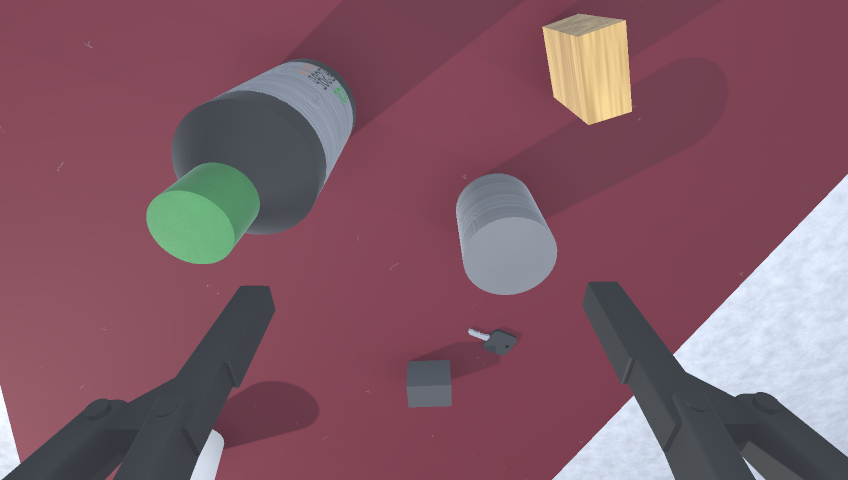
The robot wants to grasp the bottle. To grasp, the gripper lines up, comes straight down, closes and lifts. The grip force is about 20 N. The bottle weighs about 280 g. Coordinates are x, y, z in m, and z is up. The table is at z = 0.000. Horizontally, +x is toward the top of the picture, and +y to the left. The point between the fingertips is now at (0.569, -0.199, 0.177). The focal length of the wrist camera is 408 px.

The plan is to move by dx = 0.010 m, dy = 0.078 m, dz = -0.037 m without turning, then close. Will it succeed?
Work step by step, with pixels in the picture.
Open fingertips: (96, 216) and (355, 212)
Their height above the table: 0.140 m
Way in: clear.
The fingers overlap it by 0.023 m from their tips.
Width at the pads: 0.027 m
Once gripped, the pads press on it about 10° from head-on.
Weight: about 280 g
Center of mass: (279, 139), 0.007 m horizontally from the middle of where it's gripped
The pads can hold that.
Answer: Yes

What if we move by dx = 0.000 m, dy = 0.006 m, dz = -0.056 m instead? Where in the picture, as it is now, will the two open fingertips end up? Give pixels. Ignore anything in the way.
(298, 216) and (527, 213)

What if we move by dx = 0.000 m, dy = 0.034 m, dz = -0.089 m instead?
(261, 186) and (459, 183)

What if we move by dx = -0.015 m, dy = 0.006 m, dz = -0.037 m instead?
(292, 268) and (532, 265)

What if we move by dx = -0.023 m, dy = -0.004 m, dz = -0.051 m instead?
(325, 264) and (545, 261)

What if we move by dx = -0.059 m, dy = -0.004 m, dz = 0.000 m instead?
(311, 412) and (565, 409)

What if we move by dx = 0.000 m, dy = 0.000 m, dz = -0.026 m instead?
(294, 254) and (561, 251)
